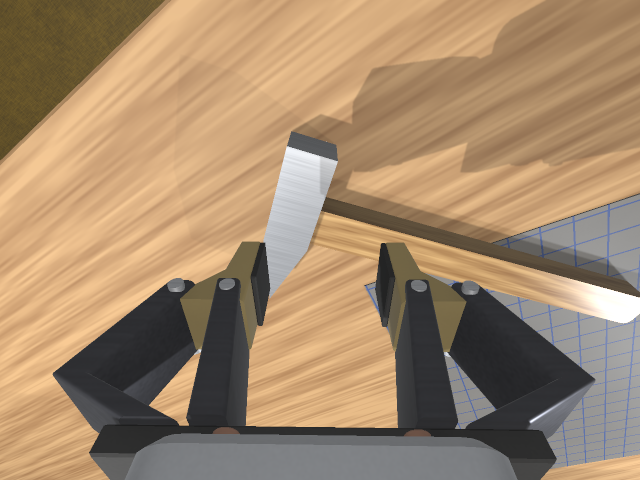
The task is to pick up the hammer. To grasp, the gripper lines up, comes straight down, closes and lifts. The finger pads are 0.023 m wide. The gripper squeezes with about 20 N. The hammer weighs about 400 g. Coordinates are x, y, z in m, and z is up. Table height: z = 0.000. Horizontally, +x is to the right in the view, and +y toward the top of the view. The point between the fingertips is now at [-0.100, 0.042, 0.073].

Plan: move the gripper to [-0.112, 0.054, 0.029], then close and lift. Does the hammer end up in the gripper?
No.

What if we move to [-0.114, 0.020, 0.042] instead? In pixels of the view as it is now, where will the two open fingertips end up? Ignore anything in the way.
[253, 263] and [337, 264]

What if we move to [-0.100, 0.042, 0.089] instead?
[261, 296] and [384, 297]

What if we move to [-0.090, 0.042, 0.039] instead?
[299, 221] and [388, 222]

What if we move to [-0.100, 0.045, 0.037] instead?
[278, 214] and [368, 214]
